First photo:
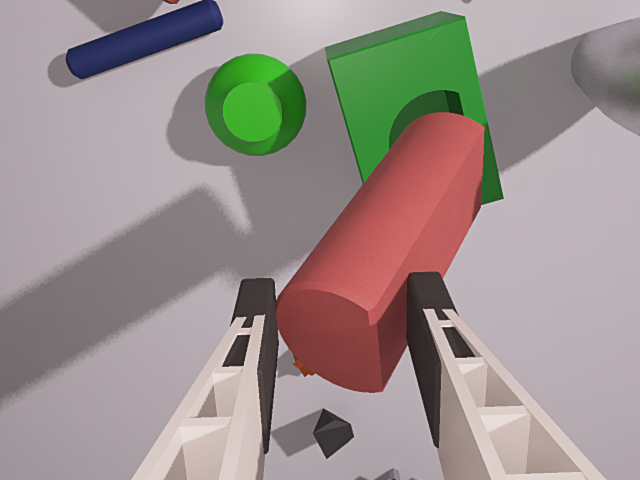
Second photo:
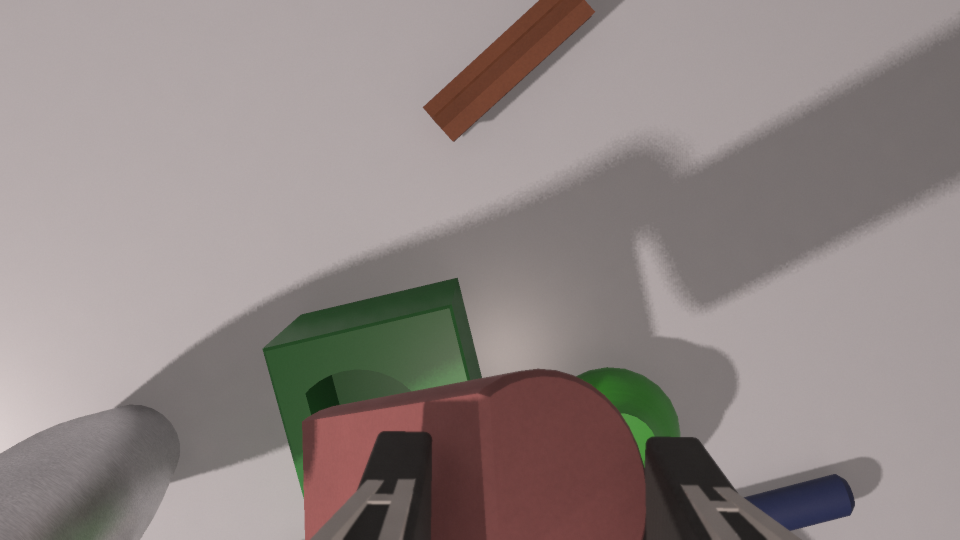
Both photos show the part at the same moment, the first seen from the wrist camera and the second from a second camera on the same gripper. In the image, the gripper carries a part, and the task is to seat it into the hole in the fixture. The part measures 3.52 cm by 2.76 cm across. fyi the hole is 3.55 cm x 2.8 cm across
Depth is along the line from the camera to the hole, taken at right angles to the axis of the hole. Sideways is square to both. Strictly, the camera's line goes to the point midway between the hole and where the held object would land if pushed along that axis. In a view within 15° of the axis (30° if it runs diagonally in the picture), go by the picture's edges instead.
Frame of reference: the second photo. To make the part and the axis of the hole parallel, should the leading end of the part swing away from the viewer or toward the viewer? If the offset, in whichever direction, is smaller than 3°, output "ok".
Toward
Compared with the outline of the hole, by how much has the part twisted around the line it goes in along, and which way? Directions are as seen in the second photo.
Clockwise, 15°.
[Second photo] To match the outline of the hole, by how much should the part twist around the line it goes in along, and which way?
Anticlockwise, 15°.
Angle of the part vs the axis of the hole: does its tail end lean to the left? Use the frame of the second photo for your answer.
No
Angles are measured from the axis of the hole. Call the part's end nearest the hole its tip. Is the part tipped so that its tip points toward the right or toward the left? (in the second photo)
Its tip points toward the left.
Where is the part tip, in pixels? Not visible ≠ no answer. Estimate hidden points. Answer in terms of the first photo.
[451, 161]
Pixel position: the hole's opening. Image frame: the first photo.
[439, 141]
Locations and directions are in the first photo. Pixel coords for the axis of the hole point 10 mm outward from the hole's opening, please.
[444, 147]
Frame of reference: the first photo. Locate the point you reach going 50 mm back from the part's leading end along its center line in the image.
[387, 263]
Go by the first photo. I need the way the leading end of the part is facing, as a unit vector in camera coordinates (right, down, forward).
[0.46, -0.60, 0.65]
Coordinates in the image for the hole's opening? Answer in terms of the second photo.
[360, 439]
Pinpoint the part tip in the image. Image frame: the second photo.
[347, 488]
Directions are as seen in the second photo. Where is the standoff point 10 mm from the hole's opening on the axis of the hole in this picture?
[354, 453]
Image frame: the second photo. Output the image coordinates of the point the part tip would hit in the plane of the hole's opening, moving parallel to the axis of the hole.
[366, 442]
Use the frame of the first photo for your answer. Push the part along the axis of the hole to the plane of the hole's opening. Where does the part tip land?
[435, 140]
